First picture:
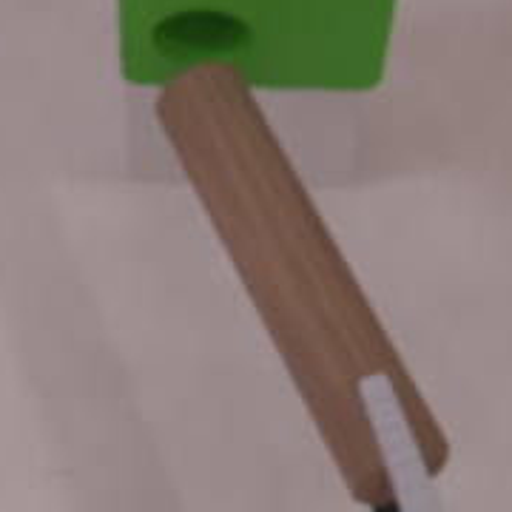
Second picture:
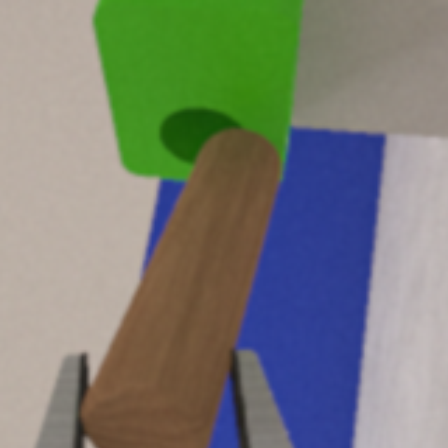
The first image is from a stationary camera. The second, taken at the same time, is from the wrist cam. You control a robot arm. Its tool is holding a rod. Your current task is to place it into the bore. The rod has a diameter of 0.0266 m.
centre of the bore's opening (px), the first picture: [202, 38]
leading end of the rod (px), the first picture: [194, 87]
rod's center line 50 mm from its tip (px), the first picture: [272, 232]
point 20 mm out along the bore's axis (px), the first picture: [201, 100]
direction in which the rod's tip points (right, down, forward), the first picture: [-0.40, -0.68, 0.61]
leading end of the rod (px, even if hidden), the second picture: [240, 165]
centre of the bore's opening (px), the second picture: [202, 138]
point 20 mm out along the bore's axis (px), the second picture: [192, 188]
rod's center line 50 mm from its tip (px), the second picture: [210, 246]
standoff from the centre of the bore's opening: 0.79 cm
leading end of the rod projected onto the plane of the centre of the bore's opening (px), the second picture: [243, 146]
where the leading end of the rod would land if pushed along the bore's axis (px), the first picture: [194, 63]
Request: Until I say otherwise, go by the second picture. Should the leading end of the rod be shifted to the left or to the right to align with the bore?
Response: left
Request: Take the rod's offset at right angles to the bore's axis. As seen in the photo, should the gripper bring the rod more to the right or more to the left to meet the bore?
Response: It should bring it more to the left.
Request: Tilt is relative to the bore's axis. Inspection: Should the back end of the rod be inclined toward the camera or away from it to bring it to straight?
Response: The back end should be inclined 25° away from the camera.
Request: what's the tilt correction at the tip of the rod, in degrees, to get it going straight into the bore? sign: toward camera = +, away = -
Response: +25°
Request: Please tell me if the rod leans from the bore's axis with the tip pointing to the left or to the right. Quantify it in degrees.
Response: right, 5°
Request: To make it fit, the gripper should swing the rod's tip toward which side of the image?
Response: Left
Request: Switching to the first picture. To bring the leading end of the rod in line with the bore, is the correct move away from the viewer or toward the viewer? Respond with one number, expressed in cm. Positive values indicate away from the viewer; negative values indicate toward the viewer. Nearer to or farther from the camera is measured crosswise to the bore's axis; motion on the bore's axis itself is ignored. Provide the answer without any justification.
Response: -1.33
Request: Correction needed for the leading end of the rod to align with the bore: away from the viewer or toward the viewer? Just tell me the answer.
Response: toward
